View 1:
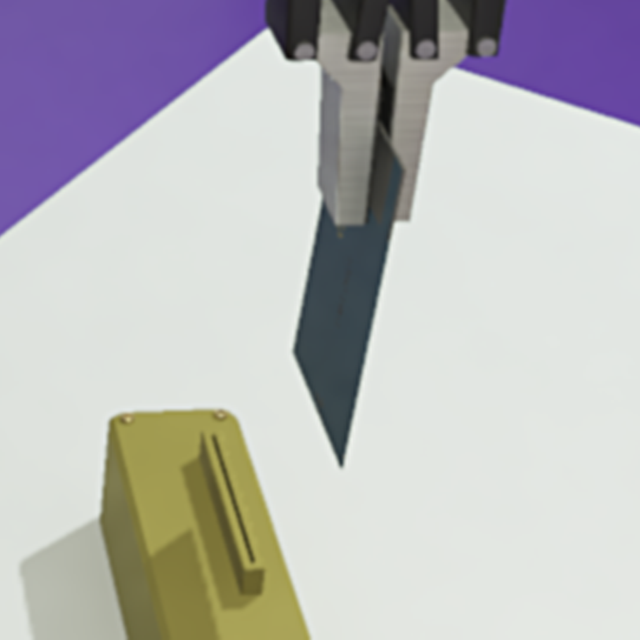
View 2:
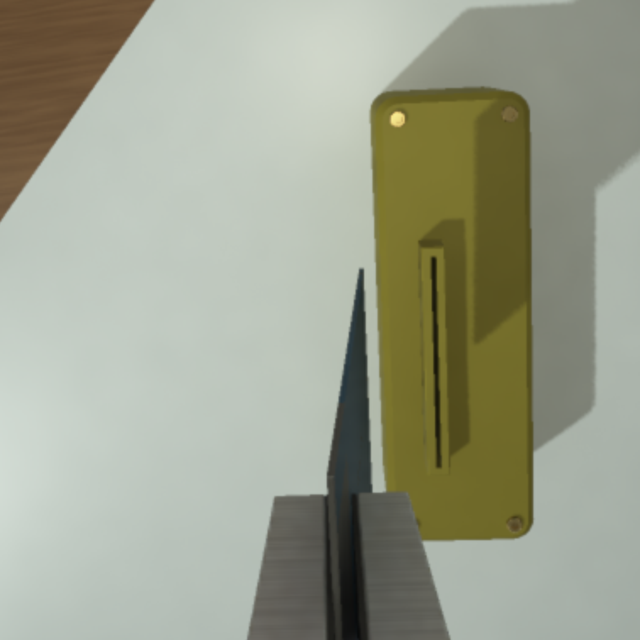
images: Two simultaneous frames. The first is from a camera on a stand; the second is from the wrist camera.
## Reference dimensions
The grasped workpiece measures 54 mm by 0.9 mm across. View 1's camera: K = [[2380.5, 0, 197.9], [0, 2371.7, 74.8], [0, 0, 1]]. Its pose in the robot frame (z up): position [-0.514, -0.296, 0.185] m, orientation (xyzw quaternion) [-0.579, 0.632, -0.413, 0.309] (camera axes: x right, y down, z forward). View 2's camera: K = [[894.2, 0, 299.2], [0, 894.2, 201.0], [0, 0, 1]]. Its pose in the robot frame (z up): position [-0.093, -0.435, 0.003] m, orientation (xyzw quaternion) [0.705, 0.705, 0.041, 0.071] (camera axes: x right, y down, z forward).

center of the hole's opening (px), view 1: (232, 496)
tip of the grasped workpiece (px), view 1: (316, 409)
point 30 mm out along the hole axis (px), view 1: (243, 404)
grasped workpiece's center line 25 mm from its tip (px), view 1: (332, 327)
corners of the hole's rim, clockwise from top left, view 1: (211, 436), (216, 436), (255, 560), (250, 560)
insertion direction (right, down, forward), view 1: [-0.09, 0.88, 0.47]
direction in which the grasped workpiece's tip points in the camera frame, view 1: [-0.15, 0.90, 0.42]
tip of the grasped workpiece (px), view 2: (366, 391)
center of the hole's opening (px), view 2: (436, 364)
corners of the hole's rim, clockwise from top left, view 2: (430, 260), (436, 259), (441, 464), (436, 464)
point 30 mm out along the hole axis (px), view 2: (451, 411)
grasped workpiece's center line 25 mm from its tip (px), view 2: (361, 446)
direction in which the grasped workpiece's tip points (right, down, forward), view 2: [0.11, -0.20, 0.97]
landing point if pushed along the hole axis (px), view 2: (362, 344)
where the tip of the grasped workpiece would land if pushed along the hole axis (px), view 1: (302, 506)

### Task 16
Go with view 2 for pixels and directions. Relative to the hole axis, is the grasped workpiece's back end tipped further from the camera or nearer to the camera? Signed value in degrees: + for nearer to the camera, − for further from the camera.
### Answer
-1

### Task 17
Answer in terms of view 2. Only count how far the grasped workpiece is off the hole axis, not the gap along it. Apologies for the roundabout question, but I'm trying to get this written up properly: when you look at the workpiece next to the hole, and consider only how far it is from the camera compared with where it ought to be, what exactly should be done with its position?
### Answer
Move it farther from the camera

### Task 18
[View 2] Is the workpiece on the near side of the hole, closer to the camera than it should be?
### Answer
Yes
